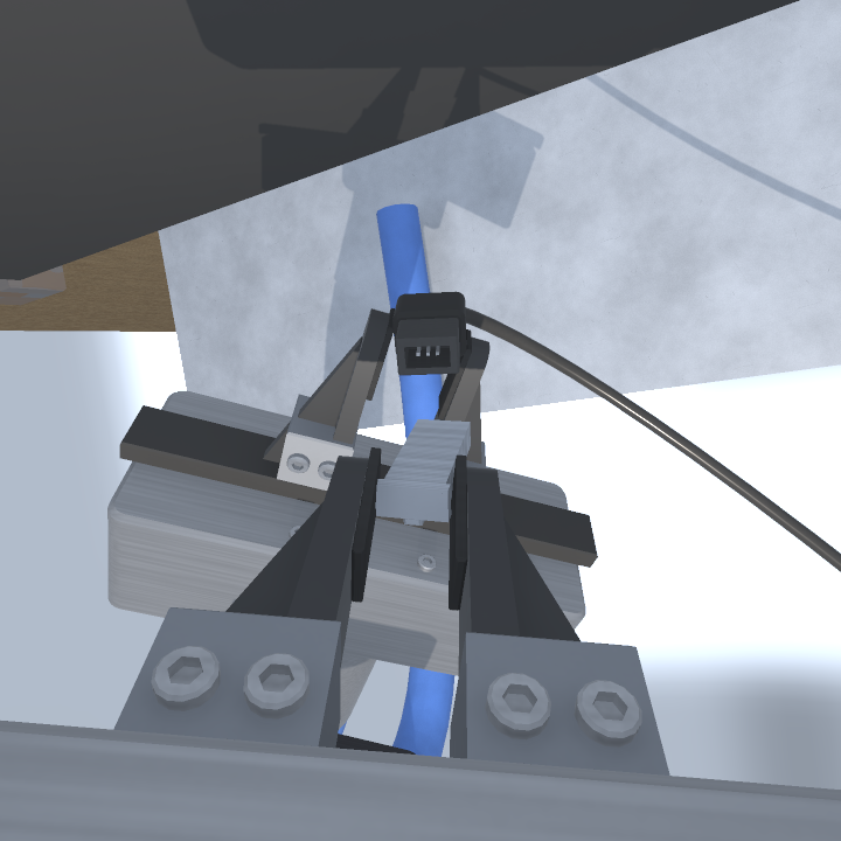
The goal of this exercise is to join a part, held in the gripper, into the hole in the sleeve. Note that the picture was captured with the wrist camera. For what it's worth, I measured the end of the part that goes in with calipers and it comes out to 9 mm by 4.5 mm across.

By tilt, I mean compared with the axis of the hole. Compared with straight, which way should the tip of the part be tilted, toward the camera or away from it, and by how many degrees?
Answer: Toward the camera, 5°

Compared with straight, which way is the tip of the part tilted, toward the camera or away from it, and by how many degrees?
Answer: Away from the camera, 5°

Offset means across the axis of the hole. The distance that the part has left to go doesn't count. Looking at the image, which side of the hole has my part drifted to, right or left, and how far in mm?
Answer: Right, 4.2 mm

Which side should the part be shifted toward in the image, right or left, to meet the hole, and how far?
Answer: Left, 4.2 mm

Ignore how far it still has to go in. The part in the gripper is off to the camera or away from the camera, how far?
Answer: Away from the camera, 1.4 mm.

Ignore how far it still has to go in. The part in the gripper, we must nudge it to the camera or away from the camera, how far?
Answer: To the camera, 1.4 mm.

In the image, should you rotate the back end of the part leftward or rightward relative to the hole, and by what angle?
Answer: Rightward, 10°

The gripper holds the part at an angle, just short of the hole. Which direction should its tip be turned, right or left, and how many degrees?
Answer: Left, 10 degrees

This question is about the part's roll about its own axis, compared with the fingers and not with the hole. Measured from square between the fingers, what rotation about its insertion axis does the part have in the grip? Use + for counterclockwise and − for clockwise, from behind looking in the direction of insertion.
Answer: 7°

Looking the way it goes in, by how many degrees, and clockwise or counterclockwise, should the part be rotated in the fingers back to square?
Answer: It should be rotated 7° clockwise back to square.

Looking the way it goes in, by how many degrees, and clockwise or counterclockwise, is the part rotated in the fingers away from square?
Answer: It's rotated 7° counterclockwise away from square.
